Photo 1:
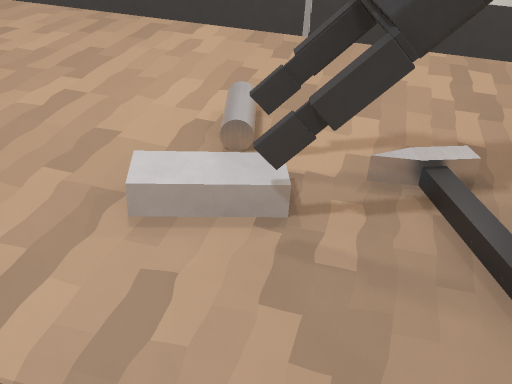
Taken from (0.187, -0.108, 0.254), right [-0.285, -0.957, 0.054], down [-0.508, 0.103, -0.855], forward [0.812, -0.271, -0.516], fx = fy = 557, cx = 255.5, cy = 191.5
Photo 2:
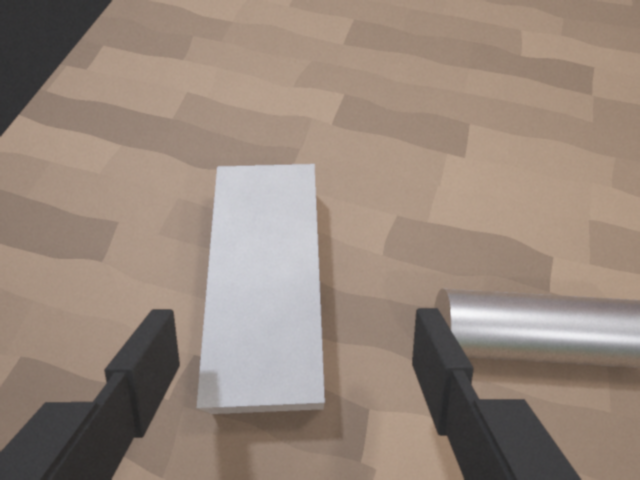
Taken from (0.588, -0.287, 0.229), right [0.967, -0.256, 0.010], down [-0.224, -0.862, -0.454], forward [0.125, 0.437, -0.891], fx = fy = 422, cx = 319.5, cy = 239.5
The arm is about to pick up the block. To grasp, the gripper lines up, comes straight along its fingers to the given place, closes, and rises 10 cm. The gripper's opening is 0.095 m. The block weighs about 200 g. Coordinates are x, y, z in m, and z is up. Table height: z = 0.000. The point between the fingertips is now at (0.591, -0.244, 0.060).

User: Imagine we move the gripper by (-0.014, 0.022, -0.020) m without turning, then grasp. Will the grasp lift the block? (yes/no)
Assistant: no
